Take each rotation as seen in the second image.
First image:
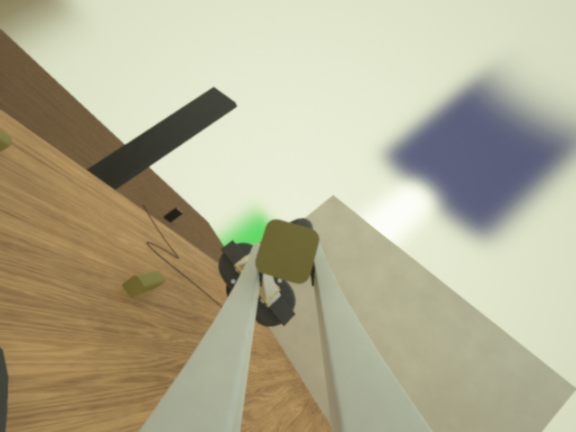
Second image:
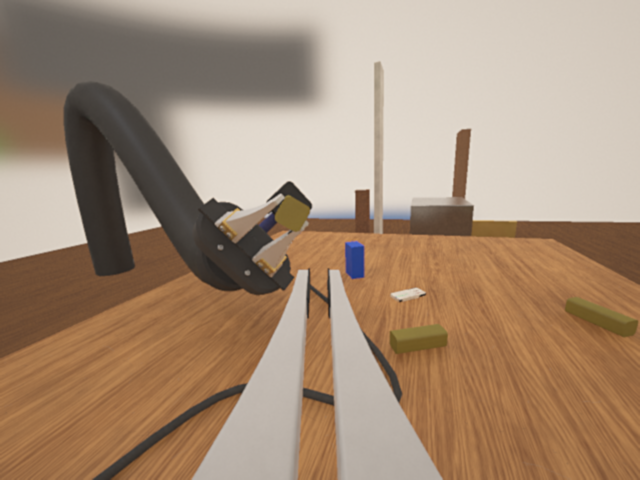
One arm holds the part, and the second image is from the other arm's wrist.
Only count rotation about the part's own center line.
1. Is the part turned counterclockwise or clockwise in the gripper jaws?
counterclockwise

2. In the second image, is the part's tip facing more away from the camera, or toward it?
toward

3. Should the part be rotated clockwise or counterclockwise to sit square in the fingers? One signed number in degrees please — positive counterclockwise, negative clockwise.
-16.5
